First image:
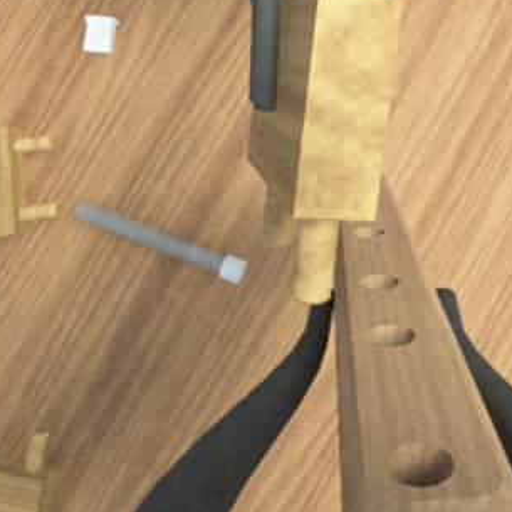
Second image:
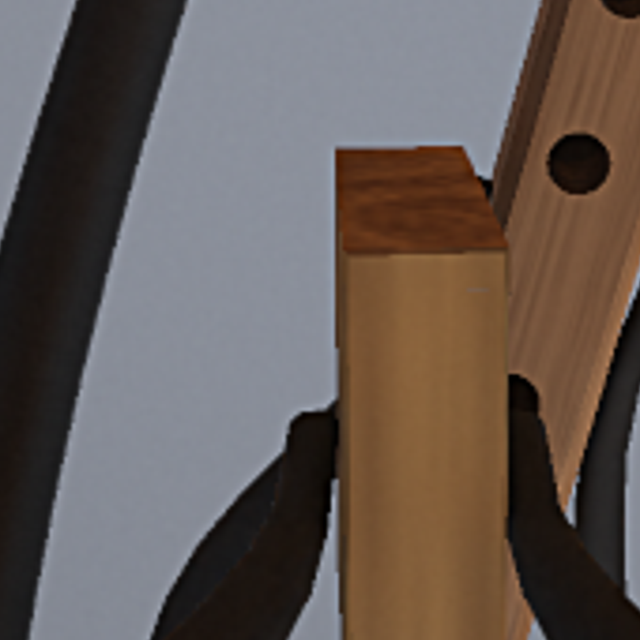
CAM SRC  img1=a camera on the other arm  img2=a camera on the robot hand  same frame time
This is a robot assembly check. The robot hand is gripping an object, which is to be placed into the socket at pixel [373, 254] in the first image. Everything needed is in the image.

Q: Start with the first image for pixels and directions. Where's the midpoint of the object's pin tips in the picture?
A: (291, 267)
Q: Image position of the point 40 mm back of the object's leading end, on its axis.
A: (315, 61)
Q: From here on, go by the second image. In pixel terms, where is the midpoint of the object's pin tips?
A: (390, 310)
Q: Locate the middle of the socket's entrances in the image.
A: (543, 285)
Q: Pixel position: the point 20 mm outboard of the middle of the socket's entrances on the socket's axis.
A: (548, 345)
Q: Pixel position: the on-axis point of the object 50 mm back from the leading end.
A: (424, 511)
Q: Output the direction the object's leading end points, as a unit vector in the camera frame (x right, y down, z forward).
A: [-0.09, -0.14, 0.99]
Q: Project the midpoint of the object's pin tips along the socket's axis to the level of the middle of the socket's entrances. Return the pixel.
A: (391, 308)
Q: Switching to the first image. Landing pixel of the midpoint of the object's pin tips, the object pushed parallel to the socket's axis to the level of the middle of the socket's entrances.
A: (291, 270)
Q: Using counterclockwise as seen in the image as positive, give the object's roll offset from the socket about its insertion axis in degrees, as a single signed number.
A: 15
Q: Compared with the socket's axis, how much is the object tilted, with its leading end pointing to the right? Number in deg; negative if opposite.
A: -8
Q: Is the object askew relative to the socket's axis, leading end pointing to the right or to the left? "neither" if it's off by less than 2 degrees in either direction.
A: Left
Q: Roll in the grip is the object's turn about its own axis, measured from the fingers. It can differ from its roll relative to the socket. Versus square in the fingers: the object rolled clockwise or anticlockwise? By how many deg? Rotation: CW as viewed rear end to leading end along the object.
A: 0 degrees
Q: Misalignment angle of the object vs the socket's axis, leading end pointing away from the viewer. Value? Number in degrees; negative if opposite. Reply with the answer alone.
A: -2
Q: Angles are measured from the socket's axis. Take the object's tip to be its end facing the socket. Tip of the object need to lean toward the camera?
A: No
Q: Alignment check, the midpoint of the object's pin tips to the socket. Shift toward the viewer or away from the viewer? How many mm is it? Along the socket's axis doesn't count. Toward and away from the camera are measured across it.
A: Away, 7.9 mm
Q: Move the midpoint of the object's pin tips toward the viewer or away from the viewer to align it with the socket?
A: Away
